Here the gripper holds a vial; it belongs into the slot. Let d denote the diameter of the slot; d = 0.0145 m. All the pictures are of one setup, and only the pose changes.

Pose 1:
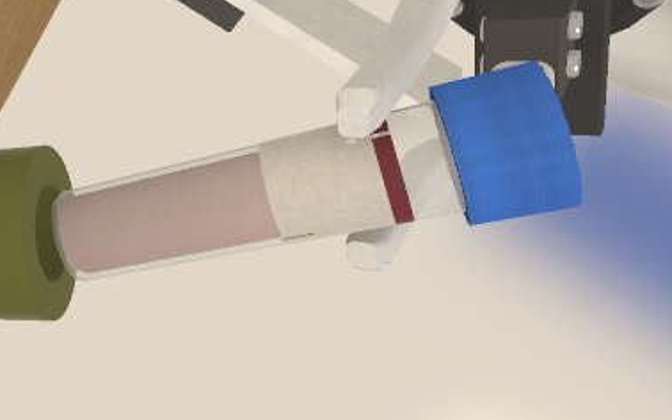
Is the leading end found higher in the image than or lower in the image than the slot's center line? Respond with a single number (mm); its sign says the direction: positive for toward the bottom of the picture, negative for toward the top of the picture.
0.8

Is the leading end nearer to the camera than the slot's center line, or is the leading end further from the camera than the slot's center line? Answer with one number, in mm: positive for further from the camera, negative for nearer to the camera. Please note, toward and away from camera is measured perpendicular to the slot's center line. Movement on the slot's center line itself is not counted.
1.4

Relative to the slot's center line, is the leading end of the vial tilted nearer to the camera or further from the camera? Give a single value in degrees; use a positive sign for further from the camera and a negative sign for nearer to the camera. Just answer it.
2
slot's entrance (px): (52, 232)
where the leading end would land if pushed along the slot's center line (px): (55, 237)

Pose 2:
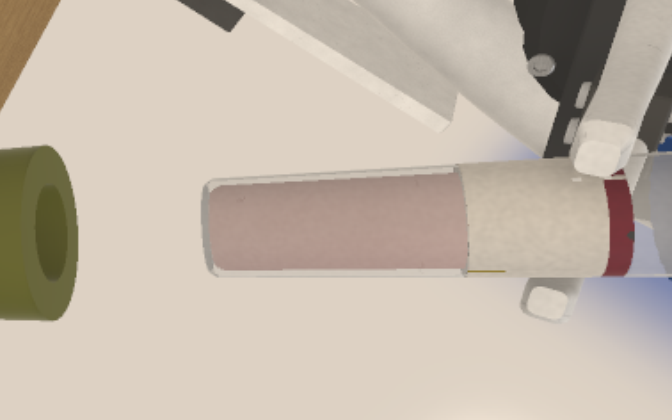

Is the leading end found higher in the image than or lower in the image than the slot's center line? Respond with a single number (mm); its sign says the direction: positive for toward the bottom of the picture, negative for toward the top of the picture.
0.1

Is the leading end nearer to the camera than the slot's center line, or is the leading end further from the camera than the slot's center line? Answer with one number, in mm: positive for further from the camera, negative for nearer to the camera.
1.7

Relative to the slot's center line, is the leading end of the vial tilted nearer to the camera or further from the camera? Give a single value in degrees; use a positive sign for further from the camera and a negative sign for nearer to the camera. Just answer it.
-1
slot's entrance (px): (52, 232)
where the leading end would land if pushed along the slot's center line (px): (55, 233)

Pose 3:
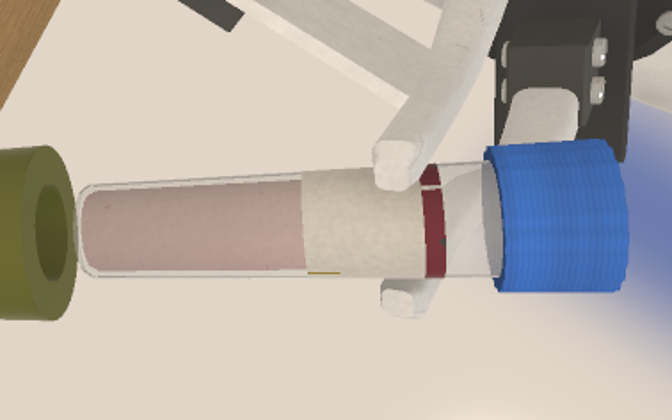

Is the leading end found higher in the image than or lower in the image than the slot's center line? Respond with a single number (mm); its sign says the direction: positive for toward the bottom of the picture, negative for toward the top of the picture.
0.0

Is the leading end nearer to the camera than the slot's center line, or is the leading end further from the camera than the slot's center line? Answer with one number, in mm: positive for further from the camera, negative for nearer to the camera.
0.0

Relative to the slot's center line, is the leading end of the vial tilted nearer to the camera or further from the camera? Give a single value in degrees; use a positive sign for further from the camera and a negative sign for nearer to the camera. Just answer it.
0
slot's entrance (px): (52, 232)
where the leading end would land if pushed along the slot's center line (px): (52, 232)

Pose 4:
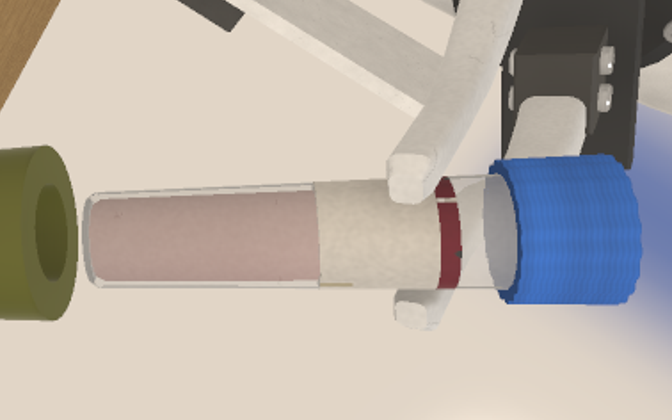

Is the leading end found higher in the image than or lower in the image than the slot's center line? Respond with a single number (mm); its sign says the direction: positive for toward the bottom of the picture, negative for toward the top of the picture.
1.3

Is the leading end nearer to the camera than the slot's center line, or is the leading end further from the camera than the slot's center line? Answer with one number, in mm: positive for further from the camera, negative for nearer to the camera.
-1.8

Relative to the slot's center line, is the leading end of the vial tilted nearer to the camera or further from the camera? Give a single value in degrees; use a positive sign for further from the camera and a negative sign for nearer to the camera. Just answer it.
-5
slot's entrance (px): (52, 232)
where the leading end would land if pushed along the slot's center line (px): (48, 241)

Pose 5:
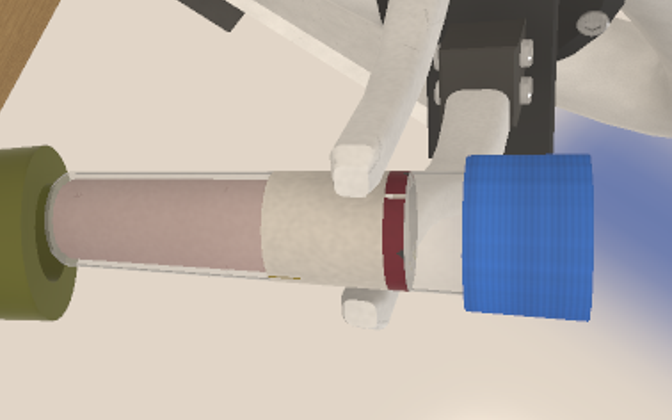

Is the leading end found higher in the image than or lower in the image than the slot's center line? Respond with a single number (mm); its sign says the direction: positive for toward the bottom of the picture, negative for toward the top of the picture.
-2.0

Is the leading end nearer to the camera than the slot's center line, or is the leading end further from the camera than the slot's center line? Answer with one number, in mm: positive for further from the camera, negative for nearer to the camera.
-1.4

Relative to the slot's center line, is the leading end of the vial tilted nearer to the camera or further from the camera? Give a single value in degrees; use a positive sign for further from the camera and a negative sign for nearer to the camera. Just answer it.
8
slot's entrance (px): (52, 232)
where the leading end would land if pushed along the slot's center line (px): (48, 219)

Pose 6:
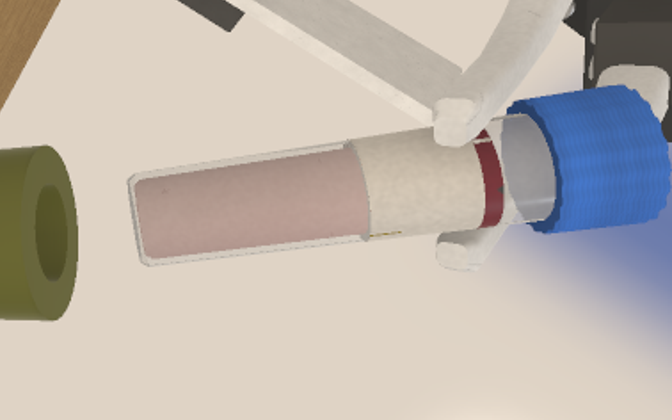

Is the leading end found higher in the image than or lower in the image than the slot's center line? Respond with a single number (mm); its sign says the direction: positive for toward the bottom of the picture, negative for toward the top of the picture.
-1.3

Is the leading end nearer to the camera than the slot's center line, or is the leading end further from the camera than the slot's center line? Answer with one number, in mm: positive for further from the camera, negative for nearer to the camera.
2.3

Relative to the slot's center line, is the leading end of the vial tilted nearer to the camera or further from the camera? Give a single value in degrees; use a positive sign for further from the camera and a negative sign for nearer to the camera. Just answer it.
-10
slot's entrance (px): (52, 232)
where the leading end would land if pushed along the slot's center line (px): (56, 223)

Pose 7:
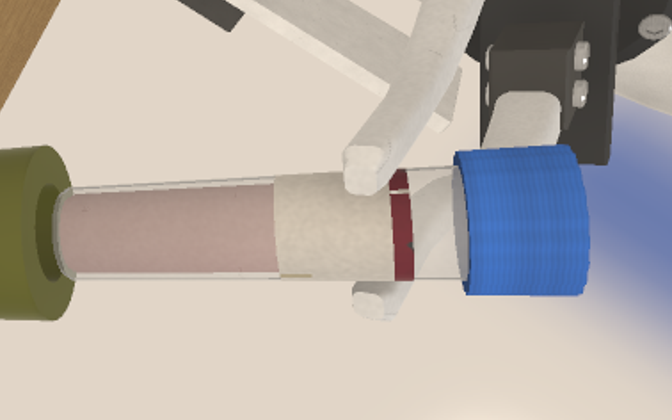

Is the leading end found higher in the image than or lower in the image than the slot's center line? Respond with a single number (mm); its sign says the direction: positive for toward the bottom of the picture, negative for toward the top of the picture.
0.3

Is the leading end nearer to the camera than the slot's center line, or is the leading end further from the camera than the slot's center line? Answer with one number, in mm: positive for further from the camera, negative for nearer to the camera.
0.1

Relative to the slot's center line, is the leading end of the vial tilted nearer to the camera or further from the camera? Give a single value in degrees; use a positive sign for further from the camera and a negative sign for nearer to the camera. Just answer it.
0
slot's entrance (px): (52, 232)
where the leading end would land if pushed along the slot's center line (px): (52, 234)

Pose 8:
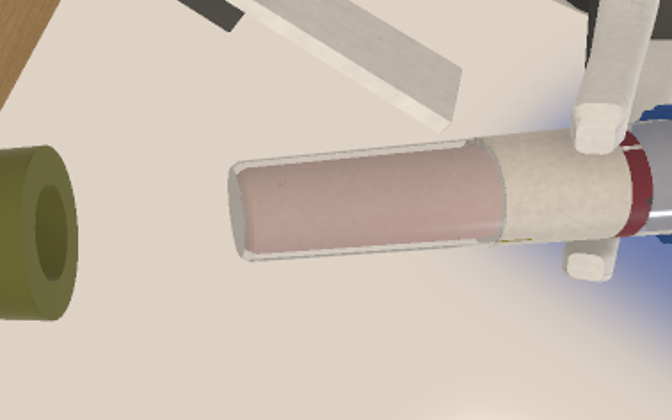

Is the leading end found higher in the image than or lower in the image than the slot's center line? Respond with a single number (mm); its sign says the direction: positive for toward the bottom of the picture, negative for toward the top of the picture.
-1.9

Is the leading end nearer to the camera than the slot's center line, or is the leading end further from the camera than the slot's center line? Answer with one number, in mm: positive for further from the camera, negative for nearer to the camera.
0.7

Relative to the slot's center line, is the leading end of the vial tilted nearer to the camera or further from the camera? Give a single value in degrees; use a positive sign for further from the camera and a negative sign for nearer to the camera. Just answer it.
-15
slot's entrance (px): (52, 232)
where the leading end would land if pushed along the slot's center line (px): (53, 219)
